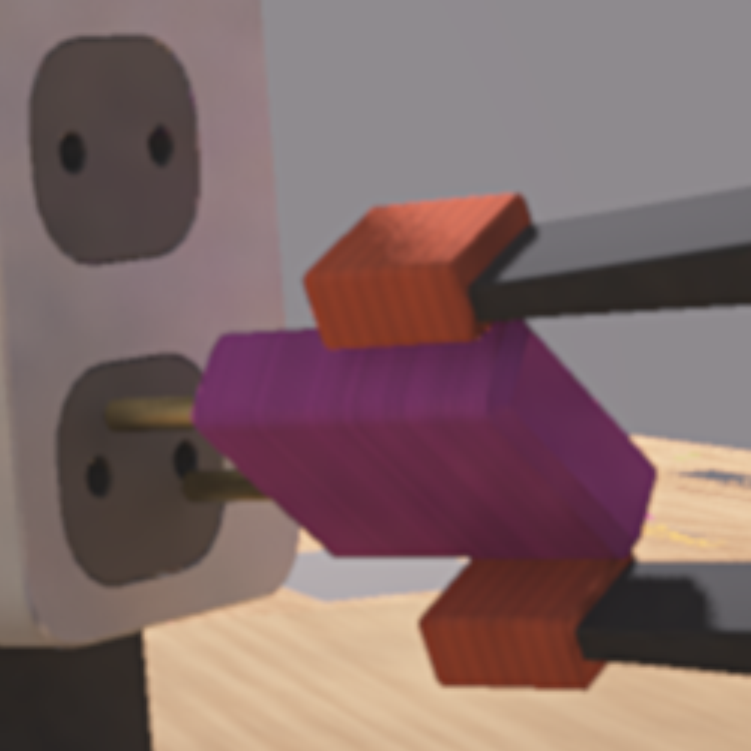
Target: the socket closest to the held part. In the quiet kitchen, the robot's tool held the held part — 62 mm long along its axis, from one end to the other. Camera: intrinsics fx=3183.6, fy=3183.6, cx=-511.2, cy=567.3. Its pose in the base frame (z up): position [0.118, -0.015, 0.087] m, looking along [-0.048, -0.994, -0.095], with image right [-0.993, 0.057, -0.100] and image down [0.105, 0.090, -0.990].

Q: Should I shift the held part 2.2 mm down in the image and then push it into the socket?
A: No. Turn the held part 36 deg counterclockwise, as seen from its tail end. Then make that move, and push it straight in.
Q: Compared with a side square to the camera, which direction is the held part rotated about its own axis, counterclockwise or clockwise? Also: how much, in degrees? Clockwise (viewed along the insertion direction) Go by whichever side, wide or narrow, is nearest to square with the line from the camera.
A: clockwise, 30 deg
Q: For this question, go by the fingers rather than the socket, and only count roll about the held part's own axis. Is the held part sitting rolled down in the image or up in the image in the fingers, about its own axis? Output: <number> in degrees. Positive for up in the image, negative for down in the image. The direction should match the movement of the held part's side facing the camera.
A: -31
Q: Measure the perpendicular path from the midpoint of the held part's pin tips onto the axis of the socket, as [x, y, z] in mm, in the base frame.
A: [-0.1, 0.0, -2.2]
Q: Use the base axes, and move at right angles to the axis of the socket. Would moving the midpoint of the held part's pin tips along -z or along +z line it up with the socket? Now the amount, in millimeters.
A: -z, 2.2 mm
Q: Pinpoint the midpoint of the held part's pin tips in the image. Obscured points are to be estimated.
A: [151, 451]
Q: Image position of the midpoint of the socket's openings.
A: [143, 468]
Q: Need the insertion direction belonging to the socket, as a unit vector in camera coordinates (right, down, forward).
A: [-0.67, 0.00, 0.74]
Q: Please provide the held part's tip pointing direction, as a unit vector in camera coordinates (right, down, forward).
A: [-0.67, 0.00, 0.74]
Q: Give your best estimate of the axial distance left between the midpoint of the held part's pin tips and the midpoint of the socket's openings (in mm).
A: 1.5 mm
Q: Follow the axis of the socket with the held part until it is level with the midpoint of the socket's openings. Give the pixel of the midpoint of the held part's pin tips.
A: [141, 452]
